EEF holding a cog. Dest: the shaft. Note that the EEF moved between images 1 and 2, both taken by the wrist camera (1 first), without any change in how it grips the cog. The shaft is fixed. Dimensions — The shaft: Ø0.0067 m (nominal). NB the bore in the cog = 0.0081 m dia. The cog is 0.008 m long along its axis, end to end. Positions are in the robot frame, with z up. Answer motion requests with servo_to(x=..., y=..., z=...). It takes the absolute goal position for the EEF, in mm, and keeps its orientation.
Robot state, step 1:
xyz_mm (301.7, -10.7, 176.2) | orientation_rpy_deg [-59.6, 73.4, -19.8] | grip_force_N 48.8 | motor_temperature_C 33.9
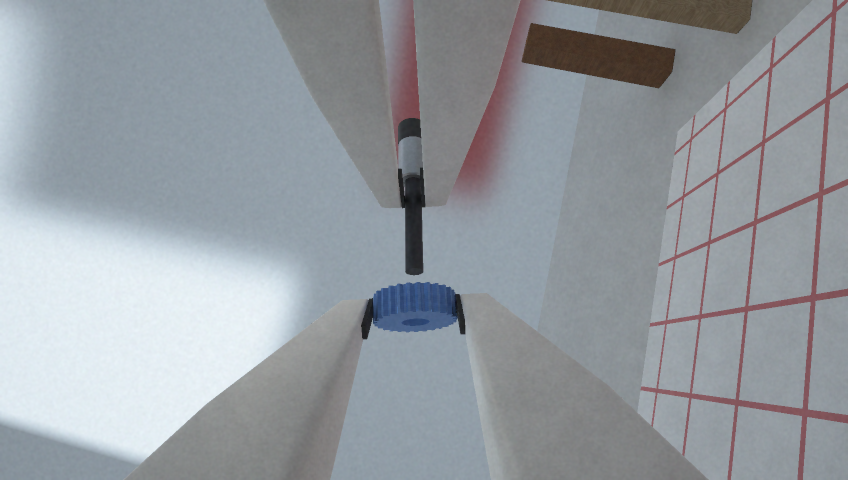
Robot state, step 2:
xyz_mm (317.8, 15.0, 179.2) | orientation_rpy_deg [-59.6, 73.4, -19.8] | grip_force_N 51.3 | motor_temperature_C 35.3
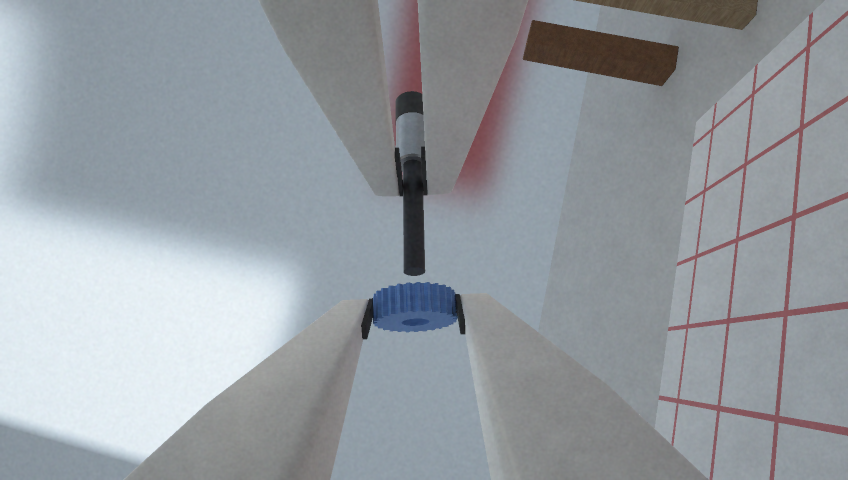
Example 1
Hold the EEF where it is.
servo_to(x=317.8, y=15.0, z=179.2)
